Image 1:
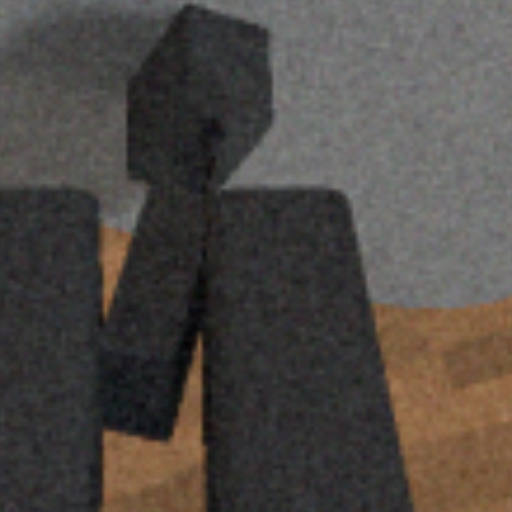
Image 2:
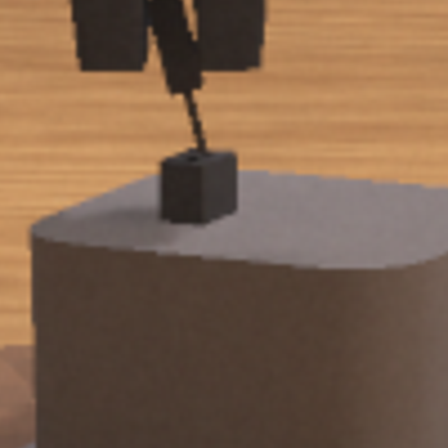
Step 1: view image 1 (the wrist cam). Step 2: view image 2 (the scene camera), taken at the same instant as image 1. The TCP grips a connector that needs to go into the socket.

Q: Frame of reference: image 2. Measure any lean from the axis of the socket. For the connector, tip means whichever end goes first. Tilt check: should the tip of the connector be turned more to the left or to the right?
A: left

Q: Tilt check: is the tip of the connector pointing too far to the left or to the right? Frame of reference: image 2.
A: right

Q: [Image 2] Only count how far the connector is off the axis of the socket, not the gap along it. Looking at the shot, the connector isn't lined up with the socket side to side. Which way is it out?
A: Right

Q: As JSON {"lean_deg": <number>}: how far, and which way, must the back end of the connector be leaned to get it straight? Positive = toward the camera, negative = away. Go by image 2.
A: {"lean_deg": 7.6}

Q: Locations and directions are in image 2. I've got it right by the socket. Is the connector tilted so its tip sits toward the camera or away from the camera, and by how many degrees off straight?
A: Tip toward the camera, 7.6°

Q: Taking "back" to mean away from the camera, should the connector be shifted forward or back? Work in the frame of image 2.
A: forward

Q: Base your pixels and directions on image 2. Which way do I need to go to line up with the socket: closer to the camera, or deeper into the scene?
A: Closer to the camera.
